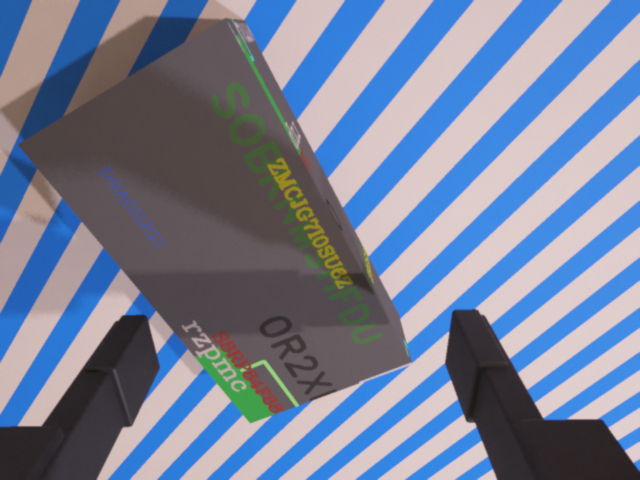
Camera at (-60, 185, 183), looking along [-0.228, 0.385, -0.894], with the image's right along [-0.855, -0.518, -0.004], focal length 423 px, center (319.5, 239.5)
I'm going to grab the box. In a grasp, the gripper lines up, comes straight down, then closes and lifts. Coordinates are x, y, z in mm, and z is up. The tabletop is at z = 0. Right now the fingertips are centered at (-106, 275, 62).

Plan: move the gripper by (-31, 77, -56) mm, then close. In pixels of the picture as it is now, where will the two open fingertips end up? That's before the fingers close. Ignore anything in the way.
(190, 390) and (378, 387)

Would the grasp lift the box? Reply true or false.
false

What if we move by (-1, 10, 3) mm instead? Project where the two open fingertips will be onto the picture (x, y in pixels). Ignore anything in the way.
(144, 366) and (435, 362)

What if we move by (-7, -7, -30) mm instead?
(200, 290) and (451, 286)

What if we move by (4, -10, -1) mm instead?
(155, 316) and (455, 311)

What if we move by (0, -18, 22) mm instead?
(150, 350) and (505, 345)
